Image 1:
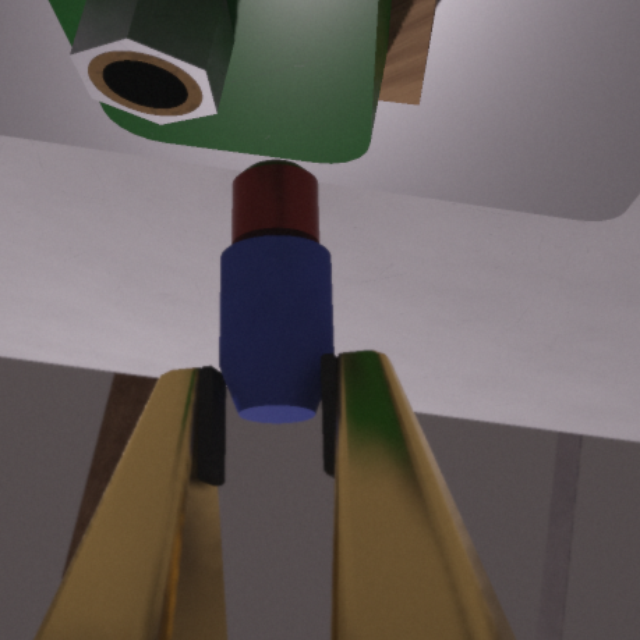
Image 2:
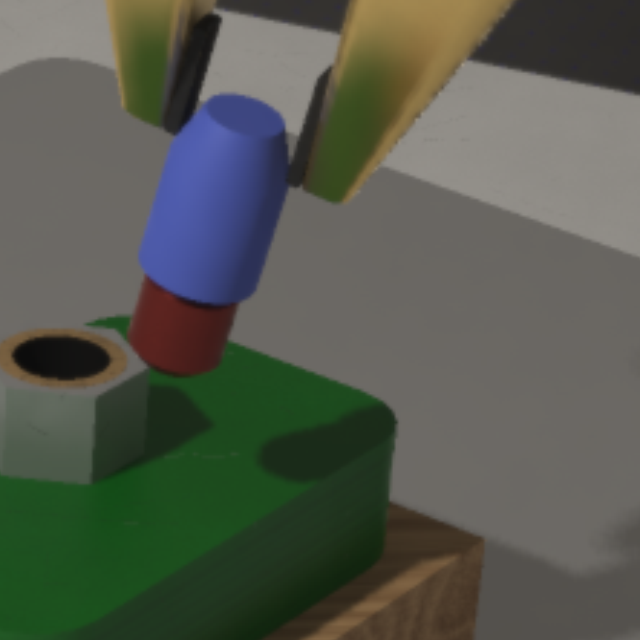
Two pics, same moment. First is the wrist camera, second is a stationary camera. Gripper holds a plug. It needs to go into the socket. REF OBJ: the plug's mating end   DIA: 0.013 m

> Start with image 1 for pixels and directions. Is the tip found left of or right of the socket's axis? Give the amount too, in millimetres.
Right, 22.5 mm
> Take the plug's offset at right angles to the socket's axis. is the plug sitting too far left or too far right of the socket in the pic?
too far right
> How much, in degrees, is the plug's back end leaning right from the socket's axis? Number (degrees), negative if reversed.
11
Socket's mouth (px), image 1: (145, 85)
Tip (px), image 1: (274, 174)
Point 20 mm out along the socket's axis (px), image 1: (113, 202)
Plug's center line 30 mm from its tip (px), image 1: (276, 363)
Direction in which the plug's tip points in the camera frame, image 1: [0.02, -0.93, 0.36]
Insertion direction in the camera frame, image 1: [0.22, -0.94, 0.28]
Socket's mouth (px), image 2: (61, 357)
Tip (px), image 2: (170, 358)
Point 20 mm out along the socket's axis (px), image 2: (68, 224)
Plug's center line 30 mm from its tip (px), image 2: (230, 164)
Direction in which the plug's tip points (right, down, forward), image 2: [-0.24, 0.77, 0.59]
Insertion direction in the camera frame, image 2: [-0.05, 0.84, 0.53]
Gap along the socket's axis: 9.4 mm
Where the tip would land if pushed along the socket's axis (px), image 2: (166, 421)
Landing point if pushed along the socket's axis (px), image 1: (286, 120)
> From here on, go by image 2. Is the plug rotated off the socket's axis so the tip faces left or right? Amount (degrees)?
Left, 11 deg
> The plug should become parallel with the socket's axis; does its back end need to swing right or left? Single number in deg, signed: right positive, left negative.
-11
